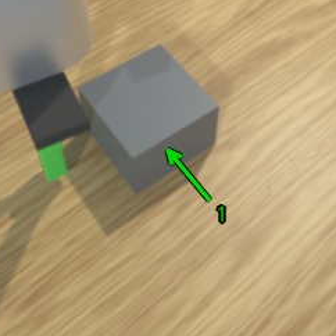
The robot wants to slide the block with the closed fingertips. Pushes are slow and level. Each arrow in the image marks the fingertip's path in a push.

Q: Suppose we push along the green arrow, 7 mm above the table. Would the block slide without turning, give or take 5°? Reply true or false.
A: true
